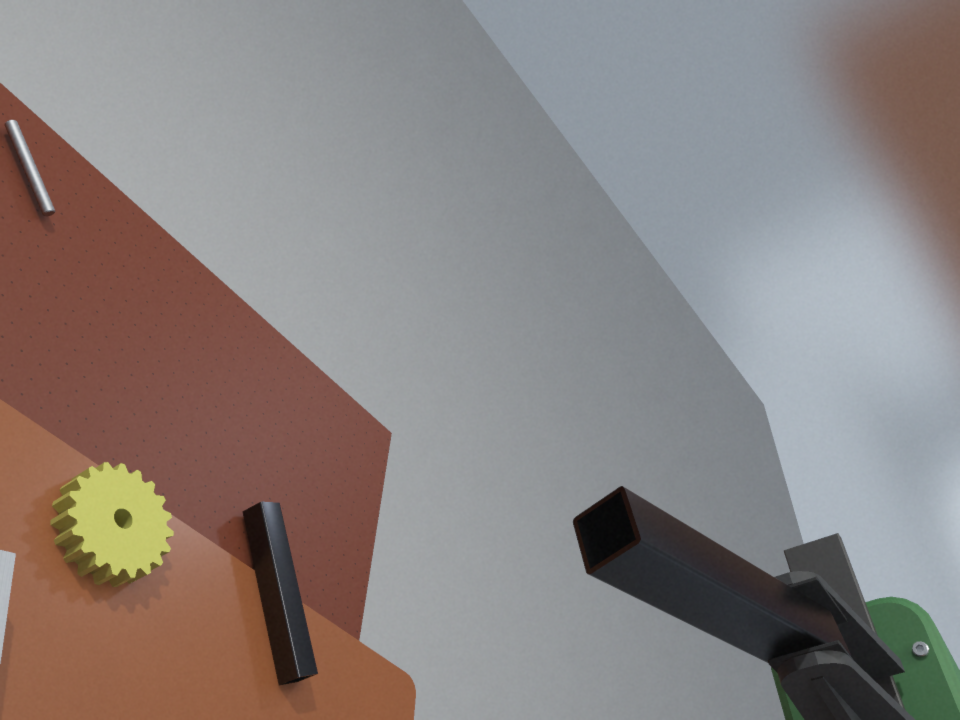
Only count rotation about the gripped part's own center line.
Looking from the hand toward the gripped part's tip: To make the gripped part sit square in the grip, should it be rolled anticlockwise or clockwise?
Anticlockwise

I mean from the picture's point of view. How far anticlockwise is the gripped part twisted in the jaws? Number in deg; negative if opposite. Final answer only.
+7

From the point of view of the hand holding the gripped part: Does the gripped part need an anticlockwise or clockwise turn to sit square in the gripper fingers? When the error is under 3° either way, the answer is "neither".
Anticlockwise
